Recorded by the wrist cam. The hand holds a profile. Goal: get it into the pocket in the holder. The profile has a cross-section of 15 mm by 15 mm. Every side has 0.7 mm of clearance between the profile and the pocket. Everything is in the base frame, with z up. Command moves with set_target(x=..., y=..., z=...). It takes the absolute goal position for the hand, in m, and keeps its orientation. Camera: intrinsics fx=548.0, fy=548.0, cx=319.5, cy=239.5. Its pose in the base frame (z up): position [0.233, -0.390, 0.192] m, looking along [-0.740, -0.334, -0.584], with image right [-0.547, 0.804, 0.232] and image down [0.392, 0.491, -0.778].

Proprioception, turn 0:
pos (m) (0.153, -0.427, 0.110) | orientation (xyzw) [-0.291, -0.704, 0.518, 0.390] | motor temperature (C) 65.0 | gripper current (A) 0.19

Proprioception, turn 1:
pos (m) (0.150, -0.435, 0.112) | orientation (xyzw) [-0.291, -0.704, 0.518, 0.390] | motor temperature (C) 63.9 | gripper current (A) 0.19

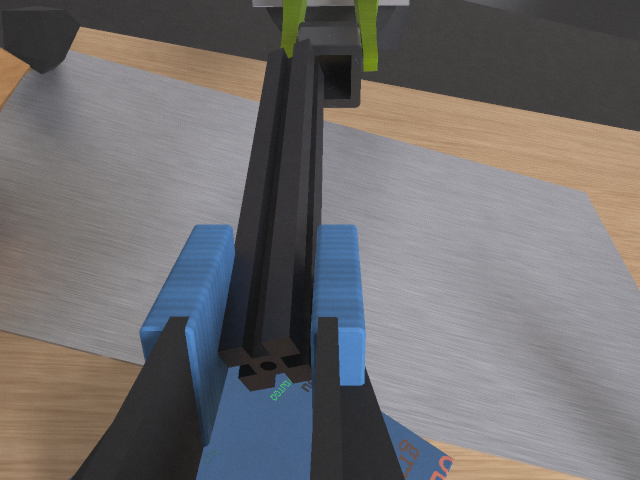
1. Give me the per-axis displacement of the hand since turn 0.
(-0.003, -0.008, 0.002)

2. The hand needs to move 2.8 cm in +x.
set_target(x=0.178, y=-0.435, z=0.112)
